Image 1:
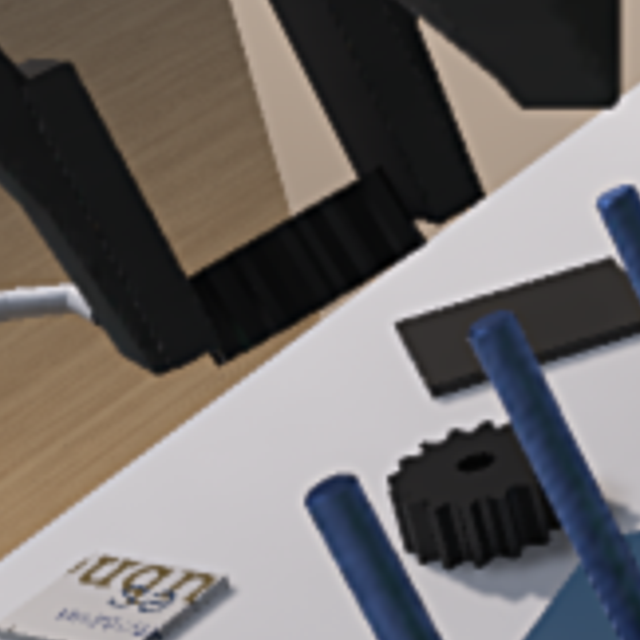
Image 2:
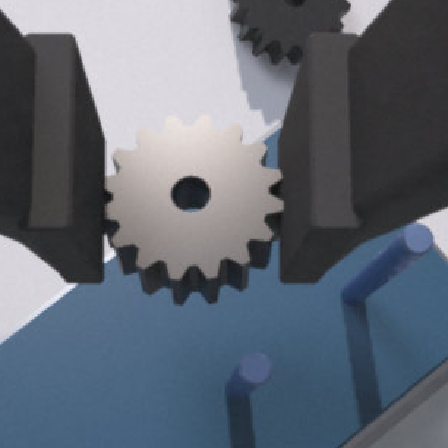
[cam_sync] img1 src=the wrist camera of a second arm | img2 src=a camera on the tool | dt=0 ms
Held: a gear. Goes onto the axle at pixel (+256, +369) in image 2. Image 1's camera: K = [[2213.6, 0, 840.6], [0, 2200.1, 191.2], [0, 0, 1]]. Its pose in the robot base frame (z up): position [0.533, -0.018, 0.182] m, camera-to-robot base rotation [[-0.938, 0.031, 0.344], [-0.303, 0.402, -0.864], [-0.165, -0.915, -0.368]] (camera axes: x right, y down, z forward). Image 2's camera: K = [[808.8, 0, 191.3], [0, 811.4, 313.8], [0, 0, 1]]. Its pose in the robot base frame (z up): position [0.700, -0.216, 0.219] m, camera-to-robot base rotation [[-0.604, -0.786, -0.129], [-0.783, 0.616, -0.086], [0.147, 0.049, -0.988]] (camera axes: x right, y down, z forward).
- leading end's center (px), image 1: [324, 304]
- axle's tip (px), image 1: [488, 320]
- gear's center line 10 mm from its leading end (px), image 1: [282, 238]
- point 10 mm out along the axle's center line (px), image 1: [453, 248]
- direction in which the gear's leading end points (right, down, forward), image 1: [0.50, 0.86, 0.11]
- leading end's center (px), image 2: [193, 225]
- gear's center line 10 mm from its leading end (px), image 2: [191, 198]
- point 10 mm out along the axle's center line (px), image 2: [260, 364]
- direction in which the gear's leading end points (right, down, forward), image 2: [0.03, 0.34, 0.94]
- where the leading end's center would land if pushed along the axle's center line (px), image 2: [193, 232]
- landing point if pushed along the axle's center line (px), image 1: [343, 342]
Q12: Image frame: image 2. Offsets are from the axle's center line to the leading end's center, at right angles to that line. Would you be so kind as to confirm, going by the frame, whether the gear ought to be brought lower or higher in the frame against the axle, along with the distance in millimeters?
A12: Lower, 25.3 mm
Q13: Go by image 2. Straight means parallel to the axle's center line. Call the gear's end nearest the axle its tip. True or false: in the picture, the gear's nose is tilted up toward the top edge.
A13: False
